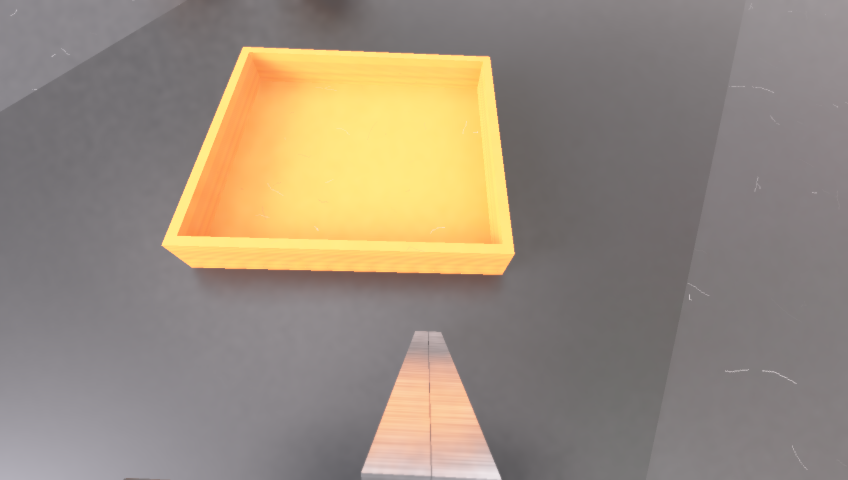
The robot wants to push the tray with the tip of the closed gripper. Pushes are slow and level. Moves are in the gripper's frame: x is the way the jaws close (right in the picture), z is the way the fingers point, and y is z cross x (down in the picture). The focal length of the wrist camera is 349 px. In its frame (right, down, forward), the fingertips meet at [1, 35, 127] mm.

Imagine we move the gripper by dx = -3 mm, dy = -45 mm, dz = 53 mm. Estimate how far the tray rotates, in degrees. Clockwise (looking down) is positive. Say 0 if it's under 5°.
-17

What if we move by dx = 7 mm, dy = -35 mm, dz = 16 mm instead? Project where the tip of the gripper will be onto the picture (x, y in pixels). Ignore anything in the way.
[452, 231]

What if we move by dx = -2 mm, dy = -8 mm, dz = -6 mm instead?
[423, 327]

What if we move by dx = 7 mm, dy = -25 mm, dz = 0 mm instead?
[453, 275]

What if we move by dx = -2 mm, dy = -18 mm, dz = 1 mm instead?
[426, 290]
